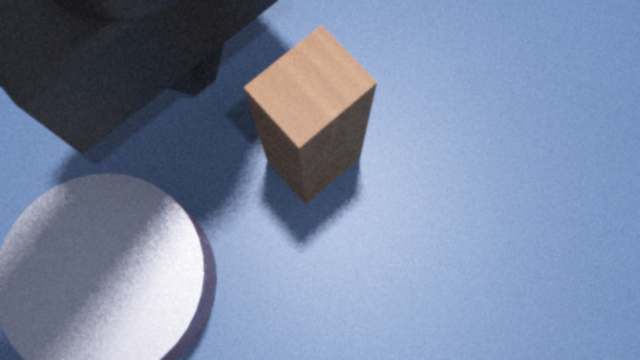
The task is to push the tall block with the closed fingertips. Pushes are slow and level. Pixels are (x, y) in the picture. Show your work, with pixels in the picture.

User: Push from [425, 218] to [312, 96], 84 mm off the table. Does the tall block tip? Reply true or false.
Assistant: Center of mass: [312, 128]
The push is 84 mm up, and the edge of the base is 14 mm past the center of mass.
Tipping takes table friction over about 0.2, and most tables have more.
Answer: true
